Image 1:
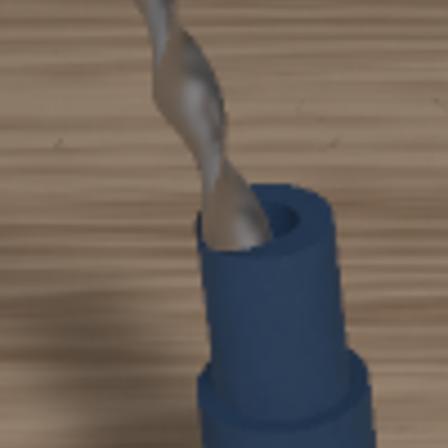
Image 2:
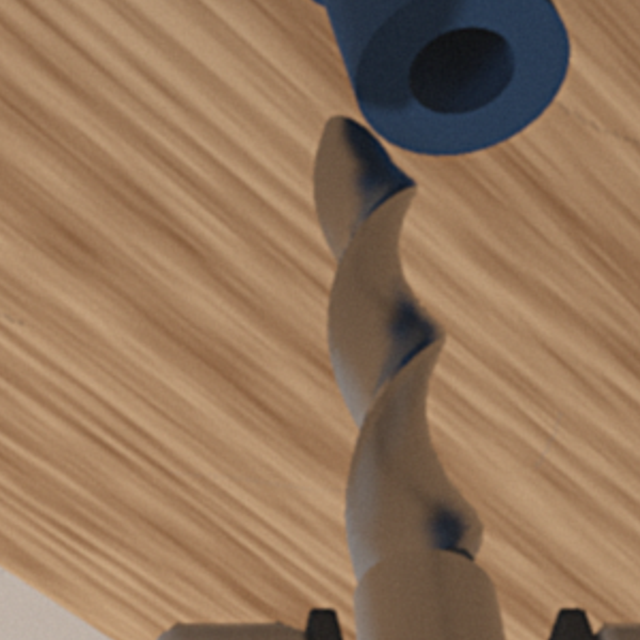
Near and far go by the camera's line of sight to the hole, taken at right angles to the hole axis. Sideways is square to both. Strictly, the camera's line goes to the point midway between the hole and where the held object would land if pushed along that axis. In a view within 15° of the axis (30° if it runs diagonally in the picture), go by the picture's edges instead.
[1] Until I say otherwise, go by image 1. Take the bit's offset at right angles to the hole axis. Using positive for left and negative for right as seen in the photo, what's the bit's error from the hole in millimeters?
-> +3 mm
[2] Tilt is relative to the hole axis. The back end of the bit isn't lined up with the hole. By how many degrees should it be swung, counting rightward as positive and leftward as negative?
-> +10.9°
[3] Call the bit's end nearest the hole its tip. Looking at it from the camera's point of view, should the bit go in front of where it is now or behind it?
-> behind
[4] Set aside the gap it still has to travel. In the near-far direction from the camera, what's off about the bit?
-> It's too near the camera.
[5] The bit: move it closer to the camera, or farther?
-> Farther
